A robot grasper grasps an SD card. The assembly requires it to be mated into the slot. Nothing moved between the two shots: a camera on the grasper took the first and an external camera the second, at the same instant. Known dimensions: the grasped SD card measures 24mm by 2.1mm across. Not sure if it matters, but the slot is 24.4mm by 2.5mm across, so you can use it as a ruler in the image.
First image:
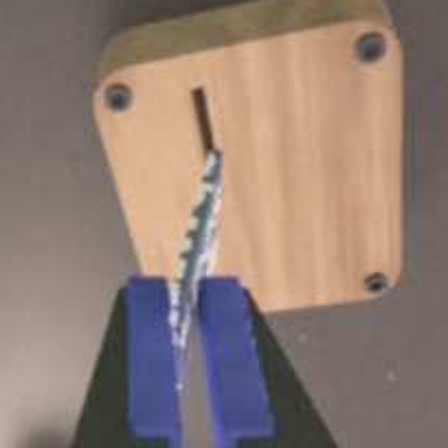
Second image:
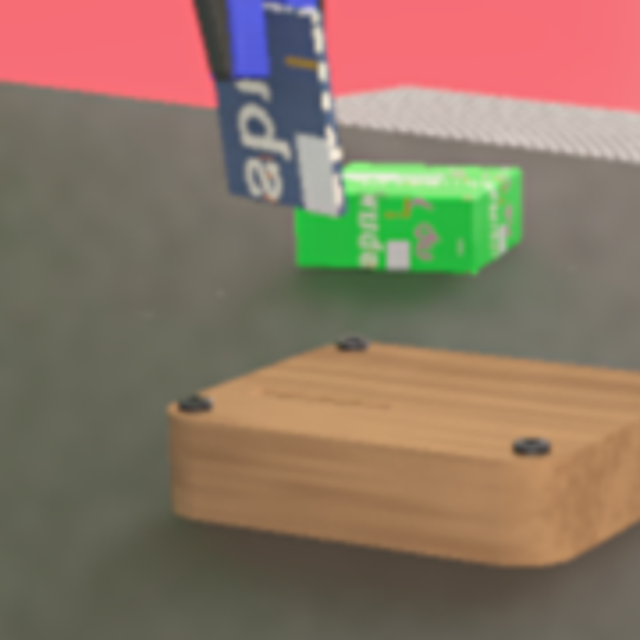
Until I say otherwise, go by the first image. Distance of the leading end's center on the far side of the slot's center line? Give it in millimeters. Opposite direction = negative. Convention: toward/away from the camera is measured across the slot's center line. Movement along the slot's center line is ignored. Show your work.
The first image: leading end at [213, 206], slot at [207, 142]
The second image: leading end at [287, 203], slot at [323, 397]
Let g be the gap along the axis, d the offset away from the first image's camera, and s the offset to the right in the first image
s ≈ 0.8 mm
In the first image it looks 10.7 mm out along the axis: 0.55 g + 0.84 d = 10.7
In the second image it looks 30.3 mm out along the axis: 0.97 g - 0.15 d + 0.18 s = 30.3
Solving: g = 30.0 mm, d = -6.9 mm
=> -6.9

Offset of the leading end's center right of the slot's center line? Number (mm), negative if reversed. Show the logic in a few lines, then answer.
Leading end at [213, 206], slot at [207, 142]
Gap along the axis ≈ 30.0 mm
Pushed straight in, it lands at [210, 112]
Its miss has a component of 3.9 px right
Scale that way ≈ 5.07 px/mm
Offset = 3.9 / 5.07 = 0.8 mm
=> 0.8

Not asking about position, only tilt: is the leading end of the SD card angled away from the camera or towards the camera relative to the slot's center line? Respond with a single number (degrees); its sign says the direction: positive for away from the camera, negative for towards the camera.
-2

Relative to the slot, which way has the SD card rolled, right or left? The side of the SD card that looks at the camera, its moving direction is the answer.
right

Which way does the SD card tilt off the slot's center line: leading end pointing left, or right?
right

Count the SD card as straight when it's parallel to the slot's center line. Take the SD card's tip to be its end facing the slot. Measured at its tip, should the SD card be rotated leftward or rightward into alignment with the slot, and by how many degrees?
Leftward, 11°
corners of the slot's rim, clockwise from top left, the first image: [191, 90], [203, 87], [222, 189], [211, 191]
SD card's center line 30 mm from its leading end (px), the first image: [178, 336]
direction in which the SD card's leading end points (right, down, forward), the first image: [0.26, -0.75, 0.61]
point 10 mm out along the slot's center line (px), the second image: [321, 335]
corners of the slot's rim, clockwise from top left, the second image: [254, 391], [262, 388], [394, 404], [386, 407]
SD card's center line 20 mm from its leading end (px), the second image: [270, 80]
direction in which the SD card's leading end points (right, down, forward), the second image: [0.11, 0.90, 0.42]
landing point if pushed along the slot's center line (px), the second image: [293, 391]

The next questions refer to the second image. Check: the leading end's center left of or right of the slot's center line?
left

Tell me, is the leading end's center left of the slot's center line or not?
yes
